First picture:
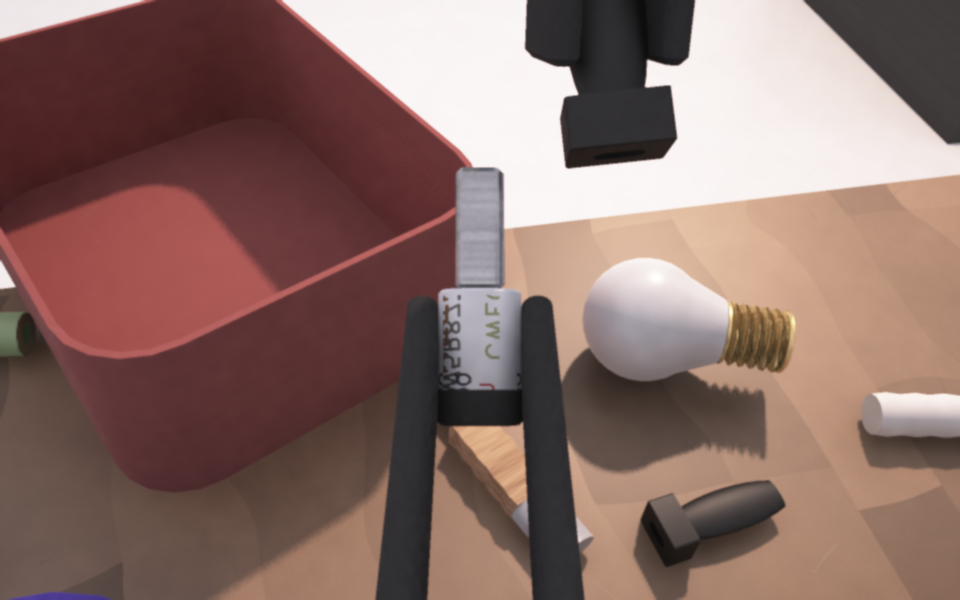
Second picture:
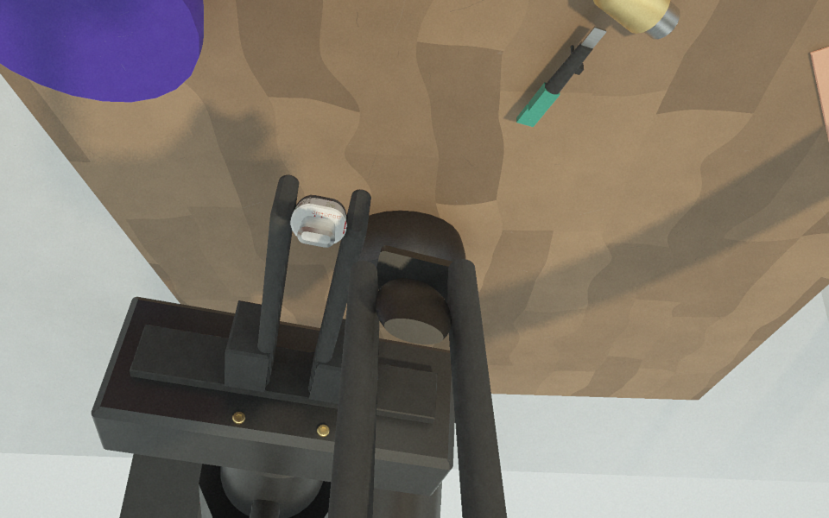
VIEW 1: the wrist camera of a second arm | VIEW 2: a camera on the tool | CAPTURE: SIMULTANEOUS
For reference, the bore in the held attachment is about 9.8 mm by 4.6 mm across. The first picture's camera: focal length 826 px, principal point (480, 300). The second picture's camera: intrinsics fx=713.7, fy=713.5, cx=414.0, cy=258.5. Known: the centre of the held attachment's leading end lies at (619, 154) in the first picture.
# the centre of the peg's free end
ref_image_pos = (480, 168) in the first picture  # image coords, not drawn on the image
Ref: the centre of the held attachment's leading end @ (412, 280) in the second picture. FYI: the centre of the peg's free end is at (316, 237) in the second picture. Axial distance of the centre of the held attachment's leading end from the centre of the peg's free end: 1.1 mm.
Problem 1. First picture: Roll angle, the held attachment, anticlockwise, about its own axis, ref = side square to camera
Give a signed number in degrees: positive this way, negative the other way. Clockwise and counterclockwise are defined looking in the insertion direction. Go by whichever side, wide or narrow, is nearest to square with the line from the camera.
+9
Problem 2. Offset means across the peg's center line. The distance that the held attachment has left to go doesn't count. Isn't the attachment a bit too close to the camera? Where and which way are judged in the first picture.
Yes
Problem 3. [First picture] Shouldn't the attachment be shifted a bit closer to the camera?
No
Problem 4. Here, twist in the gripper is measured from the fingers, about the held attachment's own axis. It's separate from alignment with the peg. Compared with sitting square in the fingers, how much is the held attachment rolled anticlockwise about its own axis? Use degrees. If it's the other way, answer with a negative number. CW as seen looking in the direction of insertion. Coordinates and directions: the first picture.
-15
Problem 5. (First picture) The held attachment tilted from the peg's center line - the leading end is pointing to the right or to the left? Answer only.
Right
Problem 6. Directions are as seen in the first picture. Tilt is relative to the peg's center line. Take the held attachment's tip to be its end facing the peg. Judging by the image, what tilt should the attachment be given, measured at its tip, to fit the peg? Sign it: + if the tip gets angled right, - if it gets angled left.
-6°
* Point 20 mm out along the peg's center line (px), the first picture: (480, 68)
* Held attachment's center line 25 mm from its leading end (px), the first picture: (604, 26)
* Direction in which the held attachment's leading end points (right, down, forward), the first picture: [0.10, 0.99, -0.09]
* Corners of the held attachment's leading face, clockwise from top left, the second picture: (382, 244), (456, 262), (442, 315), (369, 297)
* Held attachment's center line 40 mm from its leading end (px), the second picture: (413, 318)
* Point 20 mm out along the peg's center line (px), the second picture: (313, 251)
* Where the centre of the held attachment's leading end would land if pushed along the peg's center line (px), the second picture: (412, 279)
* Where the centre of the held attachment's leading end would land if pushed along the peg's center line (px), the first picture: (619, 160)
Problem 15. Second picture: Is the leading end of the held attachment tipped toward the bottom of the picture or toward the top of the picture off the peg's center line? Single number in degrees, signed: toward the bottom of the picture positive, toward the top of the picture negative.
+1
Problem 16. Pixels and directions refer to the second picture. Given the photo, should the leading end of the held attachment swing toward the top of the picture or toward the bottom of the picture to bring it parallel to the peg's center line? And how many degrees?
Up, 1°
